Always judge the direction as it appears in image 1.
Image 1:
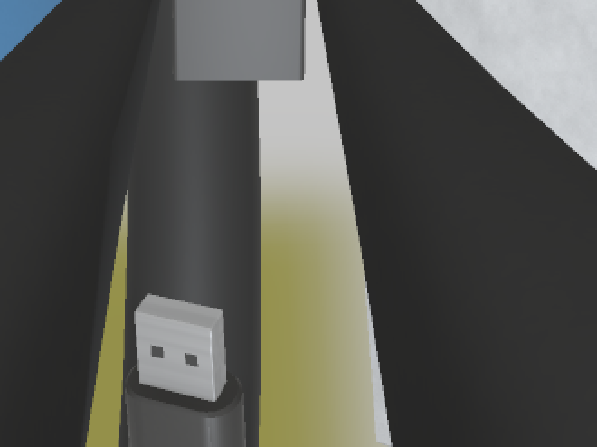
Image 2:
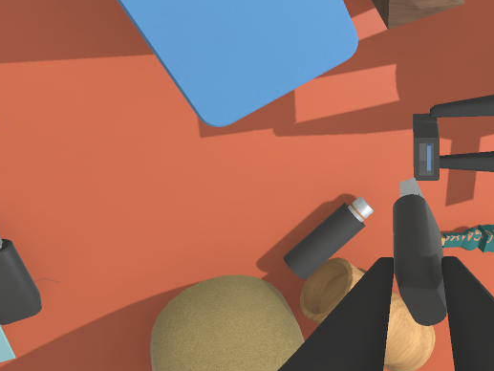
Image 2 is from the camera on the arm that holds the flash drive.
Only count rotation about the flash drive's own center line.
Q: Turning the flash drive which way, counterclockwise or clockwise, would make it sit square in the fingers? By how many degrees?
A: Counterclockwise, 21°
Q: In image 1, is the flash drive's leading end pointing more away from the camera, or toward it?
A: Toward
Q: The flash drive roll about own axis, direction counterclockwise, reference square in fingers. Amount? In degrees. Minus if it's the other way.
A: -21
